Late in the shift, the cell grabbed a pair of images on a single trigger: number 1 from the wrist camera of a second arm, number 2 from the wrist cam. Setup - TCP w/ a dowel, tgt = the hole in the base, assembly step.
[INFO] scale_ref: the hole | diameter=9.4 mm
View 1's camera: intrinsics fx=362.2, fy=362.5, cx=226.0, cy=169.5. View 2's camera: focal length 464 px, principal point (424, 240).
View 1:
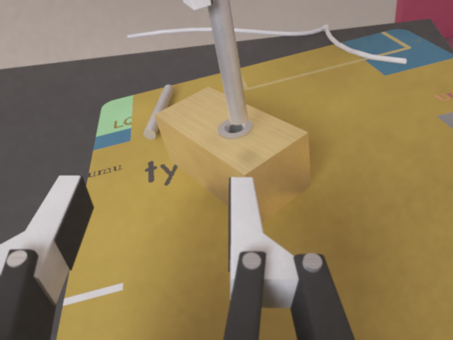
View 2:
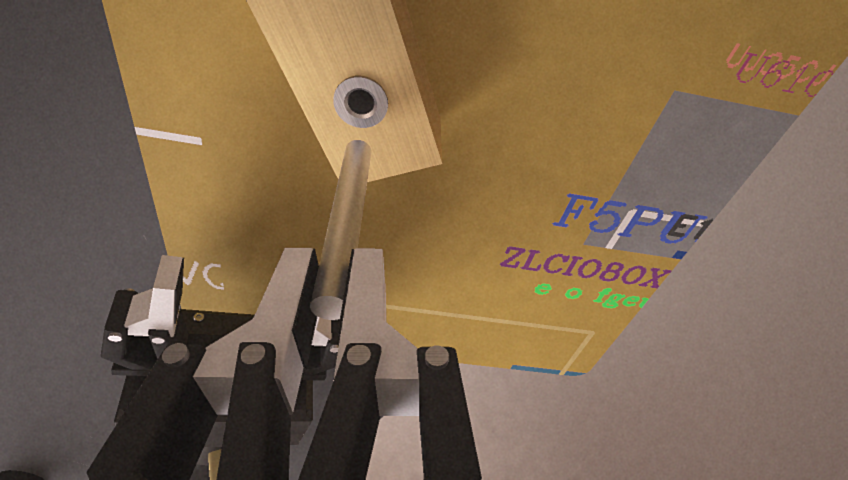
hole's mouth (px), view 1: (234, 126)
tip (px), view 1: (239, 119)
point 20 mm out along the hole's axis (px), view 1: (228, 93)
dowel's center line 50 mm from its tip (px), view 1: (220, 13)
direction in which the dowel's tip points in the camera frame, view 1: [0.17, 0.77, 0.62]
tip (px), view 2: (358, 151)
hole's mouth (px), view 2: (360, 103)
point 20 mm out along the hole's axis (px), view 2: (353, 133)
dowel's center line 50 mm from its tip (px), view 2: (339, 251)
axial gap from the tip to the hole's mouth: 11 mm
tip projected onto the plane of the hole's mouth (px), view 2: (361, 134)
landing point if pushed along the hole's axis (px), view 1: (242, 138)

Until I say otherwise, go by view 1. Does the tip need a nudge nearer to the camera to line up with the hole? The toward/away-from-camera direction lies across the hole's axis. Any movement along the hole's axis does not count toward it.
no

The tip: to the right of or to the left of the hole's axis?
right

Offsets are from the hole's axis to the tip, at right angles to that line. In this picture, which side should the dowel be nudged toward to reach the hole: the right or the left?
It should be nudged toward the left.

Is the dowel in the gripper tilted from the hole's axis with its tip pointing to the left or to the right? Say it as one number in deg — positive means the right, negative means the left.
0
